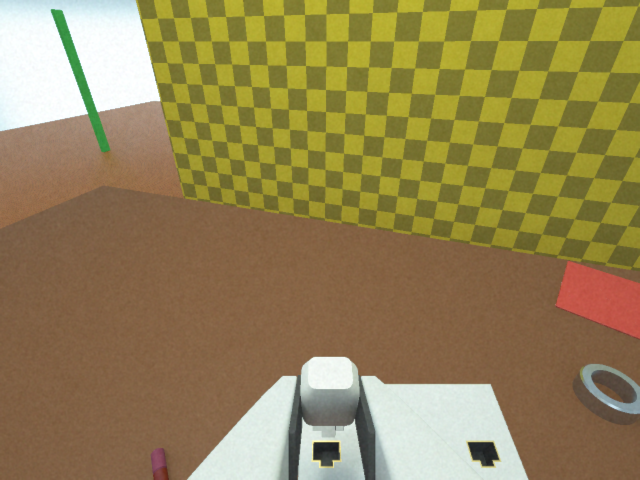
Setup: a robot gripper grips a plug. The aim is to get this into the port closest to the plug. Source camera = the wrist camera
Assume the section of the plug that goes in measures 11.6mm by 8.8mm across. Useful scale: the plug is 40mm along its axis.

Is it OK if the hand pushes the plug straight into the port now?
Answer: Yes. It's lined up and straight, so push it straight in.
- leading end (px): (327, 421)
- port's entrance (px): (326, 451)
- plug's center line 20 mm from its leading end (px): (328, 399)
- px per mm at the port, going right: 2.2
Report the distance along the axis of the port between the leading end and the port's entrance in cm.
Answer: Can't tell exactly from nearly end-on: probably 2.6 to 4.4 cm. A look from the side would settle it.
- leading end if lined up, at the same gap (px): (327, 421)
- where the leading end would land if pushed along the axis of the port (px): (326, 451)
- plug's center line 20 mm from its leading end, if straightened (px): (328, 399)
